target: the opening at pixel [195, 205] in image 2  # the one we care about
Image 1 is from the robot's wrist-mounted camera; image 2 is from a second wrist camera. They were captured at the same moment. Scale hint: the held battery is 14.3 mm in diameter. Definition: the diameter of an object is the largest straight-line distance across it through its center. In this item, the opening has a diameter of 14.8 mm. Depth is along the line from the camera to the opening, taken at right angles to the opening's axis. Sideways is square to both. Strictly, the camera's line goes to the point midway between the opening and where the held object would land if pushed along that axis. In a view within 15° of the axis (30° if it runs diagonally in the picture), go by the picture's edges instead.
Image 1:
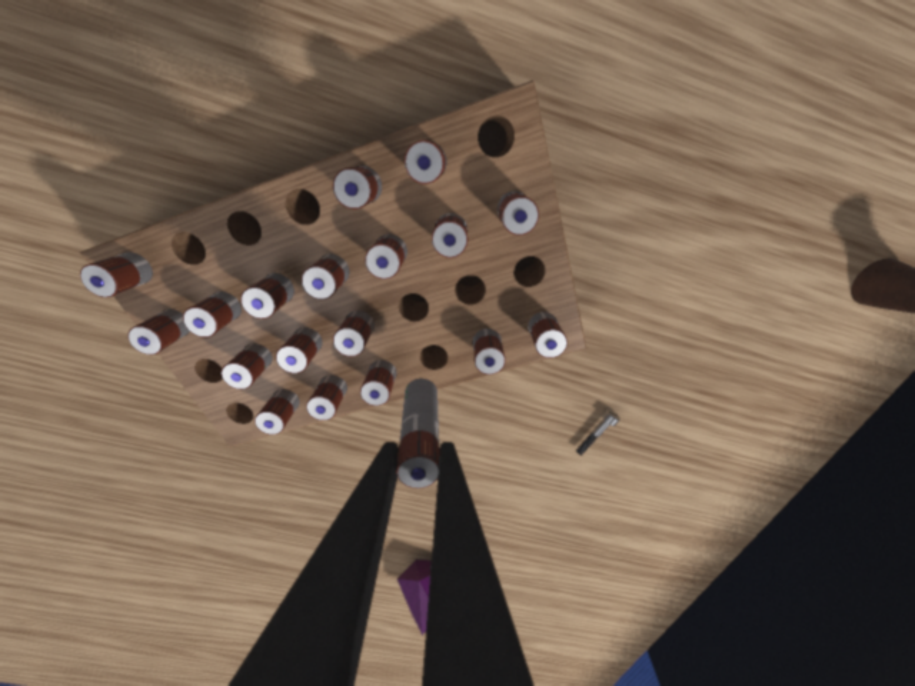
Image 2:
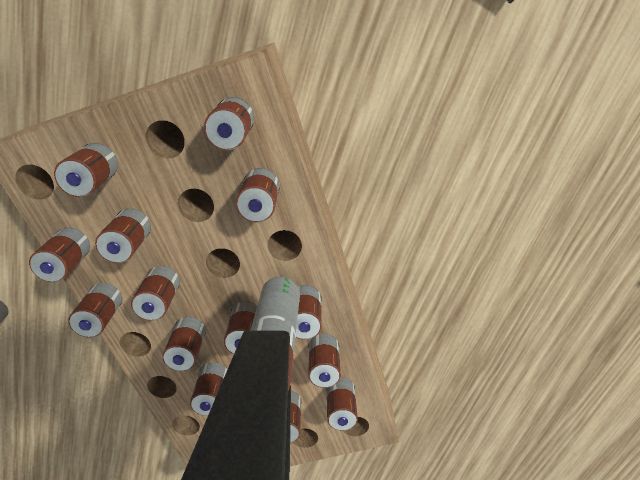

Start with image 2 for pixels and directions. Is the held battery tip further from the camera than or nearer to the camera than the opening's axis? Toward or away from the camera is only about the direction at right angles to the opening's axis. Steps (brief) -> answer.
Image 2: tip at (280, 293), opening at (195, 205)
Image 1: tip at (421, 391), opening at (470, 290)
Let g be the gap along the axis, d the offset away from image 2's camera, and s the offset to the right in image 2
s ≈ 41.5 mm
In image 2 it looks 12.5 mm out along the axis: 0.44 g + 0.87 d - 0.21 s = 12.5
In image 1 it looks 42.7 mm out along the axis: 0.31 g - 0.38 d + 0.87 s = 42.7
Solving: g = 31.6 mm, d = 8.4 mm
Answer: Further
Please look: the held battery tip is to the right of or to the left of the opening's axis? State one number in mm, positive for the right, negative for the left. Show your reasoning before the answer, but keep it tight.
Tip at (280, 293), opening at (195, 205)
Gap along the axis ≈ 31.7 mm
Pushed straight in, it lands at (285, 253)
Its miss has a component of 100.0 px to the right
Scale that way ≈ 2.41 px/mm
Offset = 100.0 / 2.41 = 41.5 mm
Answer: 41.5
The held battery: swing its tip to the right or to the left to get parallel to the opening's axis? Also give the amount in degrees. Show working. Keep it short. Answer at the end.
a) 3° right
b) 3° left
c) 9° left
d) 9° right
Tip at (280, 293)
20 mm back along its center line: (275, 323)
If it were straight, that would be at (276, 326)
The difference has a component of 2.9 px to the left
At about 3.0 px/mm, that's 2.9 / 3.0 = 1.0 mm
Its back end leans asin(1.0 / 20) = 3° that way, so its tip points to the right
Answer: b
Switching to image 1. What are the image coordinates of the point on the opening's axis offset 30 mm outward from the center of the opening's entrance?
(471, 313)
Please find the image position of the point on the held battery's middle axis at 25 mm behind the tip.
(420, 426)
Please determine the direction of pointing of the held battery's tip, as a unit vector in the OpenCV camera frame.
[-0.08, -0.44, 0.90]
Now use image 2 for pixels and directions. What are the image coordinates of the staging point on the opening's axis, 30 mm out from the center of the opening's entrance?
(176, 238)
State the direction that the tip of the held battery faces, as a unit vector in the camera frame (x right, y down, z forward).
[0.01, -0.38, 0.93]
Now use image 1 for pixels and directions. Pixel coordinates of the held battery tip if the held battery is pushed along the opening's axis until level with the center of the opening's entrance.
(426, 358)
